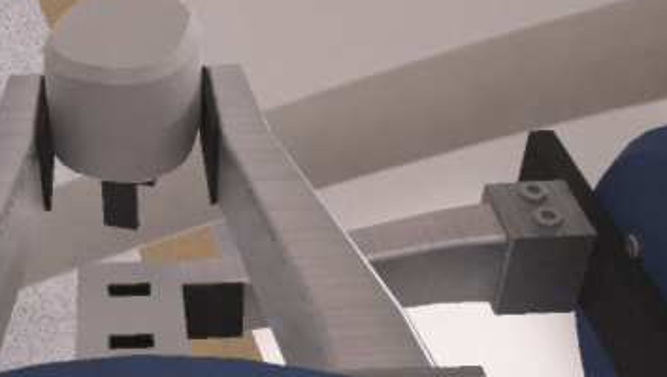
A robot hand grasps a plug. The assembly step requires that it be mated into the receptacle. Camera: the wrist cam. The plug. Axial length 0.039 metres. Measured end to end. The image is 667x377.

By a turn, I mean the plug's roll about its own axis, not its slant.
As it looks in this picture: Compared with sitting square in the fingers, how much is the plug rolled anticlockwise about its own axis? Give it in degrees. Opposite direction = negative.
-17

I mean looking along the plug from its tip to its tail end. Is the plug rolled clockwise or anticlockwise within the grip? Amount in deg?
anticlockwise, 17°

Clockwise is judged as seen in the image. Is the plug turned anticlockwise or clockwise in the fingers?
clockwise
